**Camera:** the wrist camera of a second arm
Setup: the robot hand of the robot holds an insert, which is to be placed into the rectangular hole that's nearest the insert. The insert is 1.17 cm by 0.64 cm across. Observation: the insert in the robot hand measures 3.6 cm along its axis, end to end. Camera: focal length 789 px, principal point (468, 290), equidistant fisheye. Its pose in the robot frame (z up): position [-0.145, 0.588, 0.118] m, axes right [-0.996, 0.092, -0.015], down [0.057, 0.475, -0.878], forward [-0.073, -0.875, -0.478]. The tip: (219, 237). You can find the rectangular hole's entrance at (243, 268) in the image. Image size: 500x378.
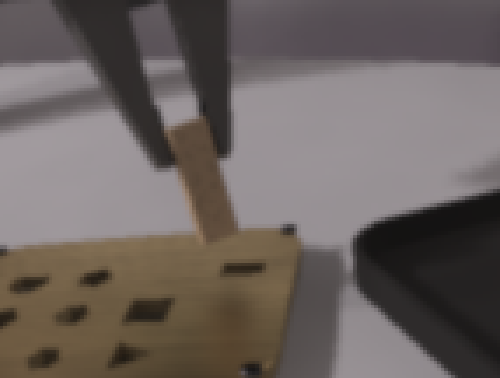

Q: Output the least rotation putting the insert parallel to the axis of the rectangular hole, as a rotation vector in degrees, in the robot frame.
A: [-6, -10, 0]
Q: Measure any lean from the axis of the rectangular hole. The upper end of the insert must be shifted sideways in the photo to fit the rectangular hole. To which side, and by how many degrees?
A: Right, 8.4°
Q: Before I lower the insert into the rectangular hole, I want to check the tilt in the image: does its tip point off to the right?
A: Yes
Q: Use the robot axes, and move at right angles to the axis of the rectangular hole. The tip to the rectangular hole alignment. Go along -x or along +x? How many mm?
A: -x, 5.9 mm
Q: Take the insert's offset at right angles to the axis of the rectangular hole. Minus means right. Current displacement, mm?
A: 5.7 mm
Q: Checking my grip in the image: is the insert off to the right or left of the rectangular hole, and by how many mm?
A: Left, 5.7 mm
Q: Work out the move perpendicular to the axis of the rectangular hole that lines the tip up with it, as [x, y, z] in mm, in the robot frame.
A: [-5.9, 0.2, 0.0]
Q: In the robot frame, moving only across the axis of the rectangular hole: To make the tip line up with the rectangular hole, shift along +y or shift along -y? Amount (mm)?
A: Hard to tell from this view: somewhere between 3.0 mm -y and 7.0 mm +y. I'd look again from closer, or from another side.
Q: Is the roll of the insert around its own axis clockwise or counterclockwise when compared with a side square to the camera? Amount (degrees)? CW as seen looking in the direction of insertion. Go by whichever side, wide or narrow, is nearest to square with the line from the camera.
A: Unclear from this view: somewhere between 1.0 deg clockwise and 42.0 deg counterclockwise. I'd look again from closer, or from another side.
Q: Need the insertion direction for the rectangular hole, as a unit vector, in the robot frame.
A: [0.00, 0.00, -1.00]
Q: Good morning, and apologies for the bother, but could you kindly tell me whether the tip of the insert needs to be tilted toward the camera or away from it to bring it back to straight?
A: Away
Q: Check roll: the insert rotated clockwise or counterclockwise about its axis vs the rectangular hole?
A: counterclockwise
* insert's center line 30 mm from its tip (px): (190, 142)
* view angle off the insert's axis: 76.0 deg
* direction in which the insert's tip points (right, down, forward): [0.20, 0.90, 0.38]
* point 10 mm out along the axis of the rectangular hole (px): (238, 238)
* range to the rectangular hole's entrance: 24.5 cm
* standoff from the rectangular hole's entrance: 10.8 mm
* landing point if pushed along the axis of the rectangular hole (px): (224, 269)
